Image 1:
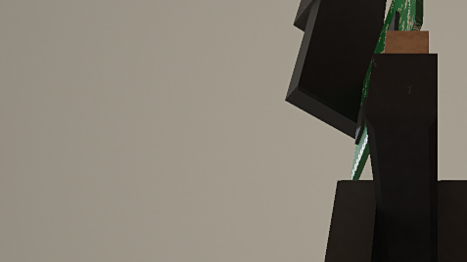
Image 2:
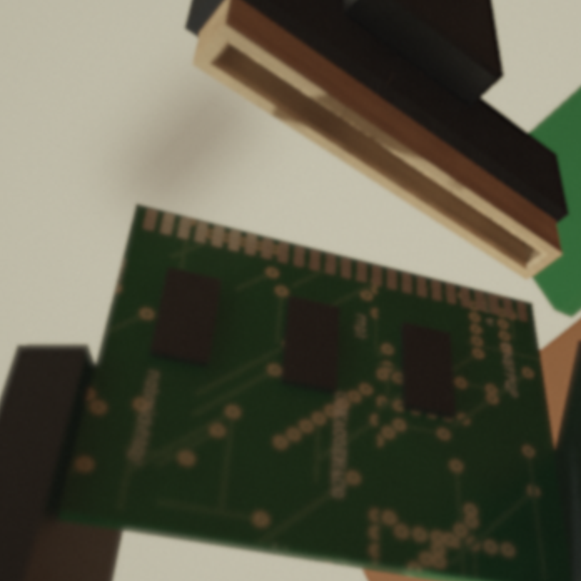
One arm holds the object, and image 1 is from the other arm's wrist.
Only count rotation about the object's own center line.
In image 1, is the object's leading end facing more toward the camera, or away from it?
toward
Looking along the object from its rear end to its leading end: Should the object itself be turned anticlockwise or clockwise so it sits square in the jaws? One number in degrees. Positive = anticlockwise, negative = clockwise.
20
